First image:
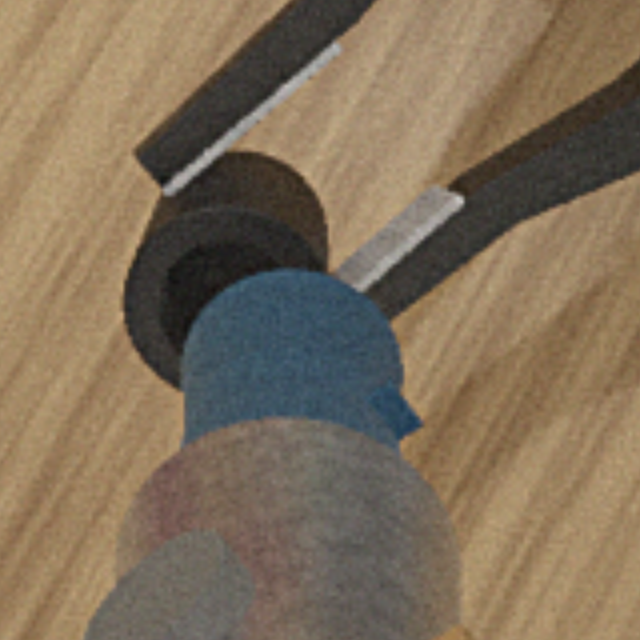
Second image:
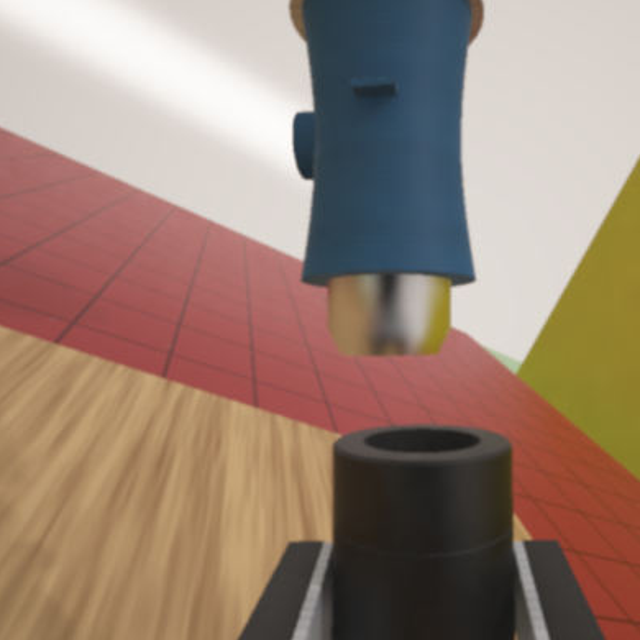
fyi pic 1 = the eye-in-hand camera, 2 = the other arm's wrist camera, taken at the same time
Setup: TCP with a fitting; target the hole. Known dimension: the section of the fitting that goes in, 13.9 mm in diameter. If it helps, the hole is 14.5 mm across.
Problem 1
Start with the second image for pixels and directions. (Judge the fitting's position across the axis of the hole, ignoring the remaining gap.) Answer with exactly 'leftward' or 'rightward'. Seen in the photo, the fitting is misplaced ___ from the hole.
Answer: leftward
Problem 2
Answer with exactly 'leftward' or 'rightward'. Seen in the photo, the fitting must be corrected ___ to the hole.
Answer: rightward
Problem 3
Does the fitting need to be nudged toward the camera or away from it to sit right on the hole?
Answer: Away from it
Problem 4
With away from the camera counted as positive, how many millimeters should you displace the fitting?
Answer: 6.0 mm
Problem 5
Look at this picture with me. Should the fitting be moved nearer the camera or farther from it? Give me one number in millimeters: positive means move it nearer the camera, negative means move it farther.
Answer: -6.0 mm
